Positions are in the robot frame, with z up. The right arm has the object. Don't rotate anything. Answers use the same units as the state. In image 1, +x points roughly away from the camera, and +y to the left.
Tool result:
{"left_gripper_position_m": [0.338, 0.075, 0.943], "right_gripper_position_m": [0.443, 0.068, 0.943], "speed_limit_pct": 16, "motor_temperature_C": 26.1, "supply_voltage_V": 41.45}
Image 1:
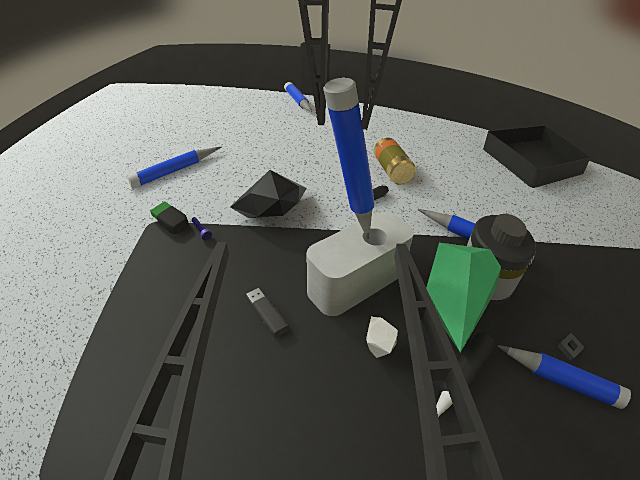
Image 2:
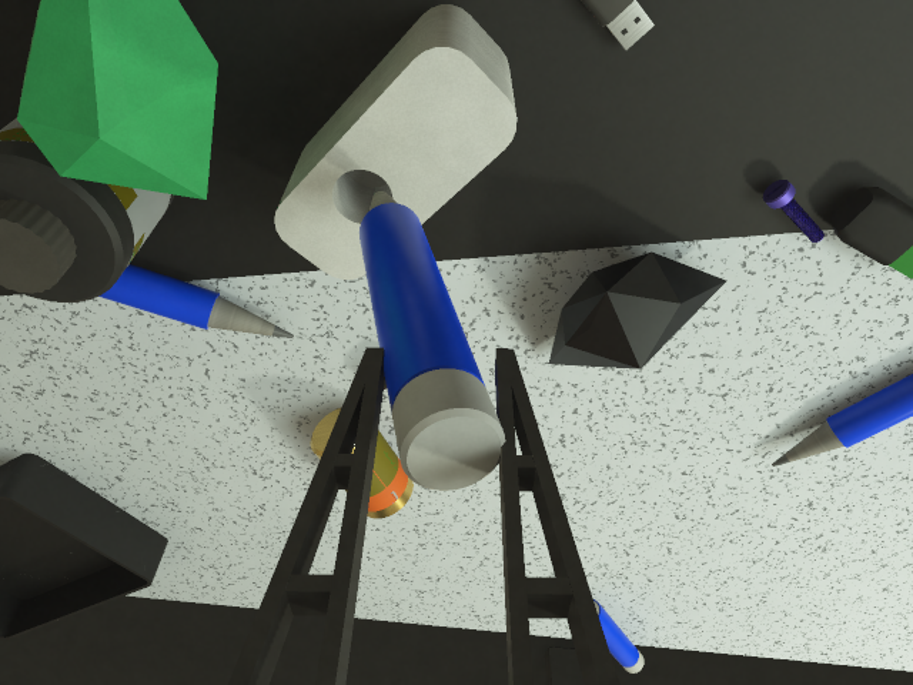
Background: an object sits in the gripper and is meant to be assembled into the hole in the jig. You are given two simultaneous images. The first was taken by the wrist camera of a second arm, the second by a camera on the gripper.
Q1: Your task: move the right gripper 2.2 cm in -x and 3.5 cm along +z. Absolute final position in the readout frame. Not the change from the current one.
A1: [0.421, 0.068, 0.978]
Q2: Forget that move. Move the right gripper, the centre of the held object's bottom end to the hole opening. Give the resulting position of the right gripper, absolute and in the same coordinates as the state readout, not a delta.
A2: [0.446, 0.062, 0.943]
